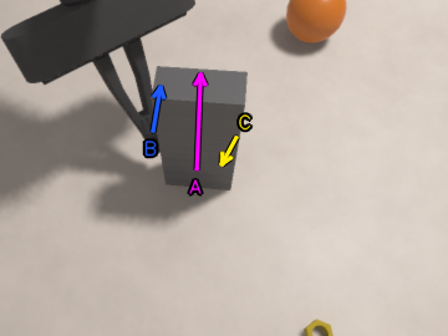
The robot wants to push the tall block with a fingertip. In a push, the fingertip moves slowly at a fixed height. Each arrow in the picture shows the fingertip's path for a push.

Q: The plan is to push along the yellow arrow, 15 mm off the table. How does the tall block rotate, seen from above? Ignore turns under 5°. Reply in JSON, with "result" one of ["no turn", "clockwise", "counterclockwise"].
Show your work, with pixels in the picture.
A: The push goes from [236, 137] to [221, 164].
In the picture, it goes mostly down.
The center of mass is at [199, 138]. Projected to the push's height, it's at [199, 167].
The push's line passes right of the center of mass.
Pushing down, right of the center of mass, turns it clockwise.
Answer: {"result": "clockwise"}
